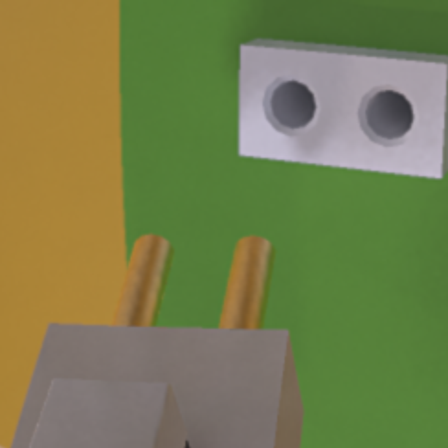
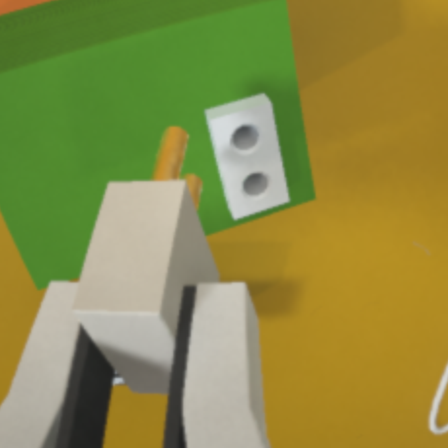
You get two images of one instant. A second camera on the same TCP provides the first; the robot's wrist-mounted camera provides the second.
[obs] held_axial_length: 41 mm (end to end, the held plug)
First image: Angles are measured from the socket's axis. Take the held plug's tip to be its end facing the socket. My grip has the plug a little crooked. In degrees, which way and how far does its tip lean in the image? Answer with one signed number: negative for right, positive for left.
10°
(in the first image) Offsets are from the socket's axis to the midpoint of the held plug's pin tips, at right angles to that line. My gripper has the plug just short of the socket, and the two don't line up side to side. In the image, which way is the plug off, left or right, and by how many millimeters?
Left, 13.5 mm
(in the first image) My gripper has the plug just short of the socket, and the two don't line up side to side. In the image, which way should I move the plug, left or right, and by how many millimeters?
Right, 13.5 mm
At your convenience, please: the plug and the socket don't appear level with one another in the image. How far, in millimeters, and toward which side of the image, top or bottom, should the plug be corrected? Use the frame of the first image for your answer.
Toward the top, 13.7 mm
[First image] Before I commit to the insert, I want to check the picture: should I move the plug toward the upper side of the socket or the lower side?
Move it toward the upper side in the picture.
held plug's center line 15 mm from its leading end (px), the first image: [181, 352]
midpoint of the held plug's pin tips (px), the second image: [183, 160]
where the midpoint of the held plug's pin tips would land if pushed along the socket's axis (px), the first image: [244, 219]
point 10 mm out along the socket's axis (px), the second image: [265, 185]
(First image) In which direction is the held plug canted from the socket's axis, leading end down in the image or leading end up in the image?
up
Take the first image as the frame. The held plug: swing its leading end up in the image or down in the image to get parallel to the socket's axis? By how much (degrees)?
down, 25 degrees
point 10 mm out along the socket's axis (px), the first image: [309, 130]
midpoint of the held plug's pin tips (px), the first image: [204, 250]
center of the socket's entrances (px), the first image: [338, 110]
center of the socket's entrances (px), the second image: [251, 163]
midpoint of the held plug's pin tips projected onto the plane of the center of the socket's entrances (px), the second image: [172, 133]
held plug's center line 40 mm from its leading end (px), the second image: [144, 351]
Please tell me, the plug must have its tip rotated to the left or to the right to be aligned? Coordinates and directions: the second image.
To the left.
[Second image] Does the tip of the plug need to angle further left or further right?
Further left
